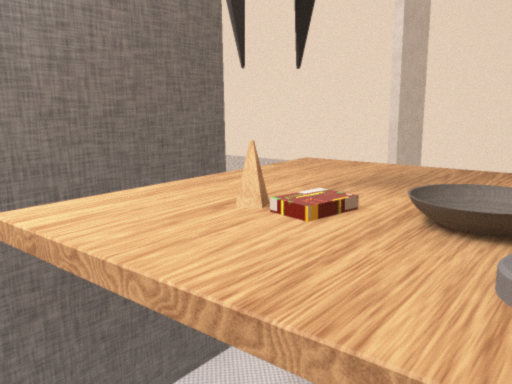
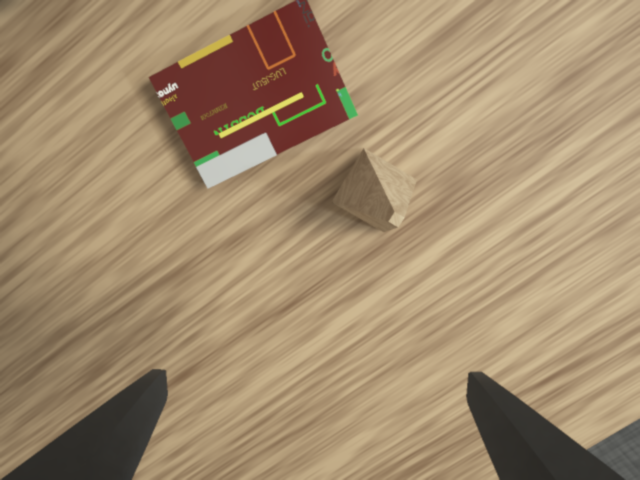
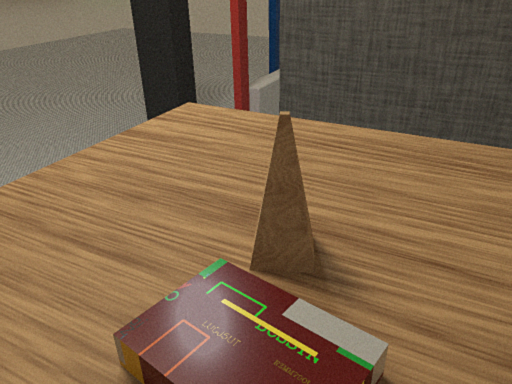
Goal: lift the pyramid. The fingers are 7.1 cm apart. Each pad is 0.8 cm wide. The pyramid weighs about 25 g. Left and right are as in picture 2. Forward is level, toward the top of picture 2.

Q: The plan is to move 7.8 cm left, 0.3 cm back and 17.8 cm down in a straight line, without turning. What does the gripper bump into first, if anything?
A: The table
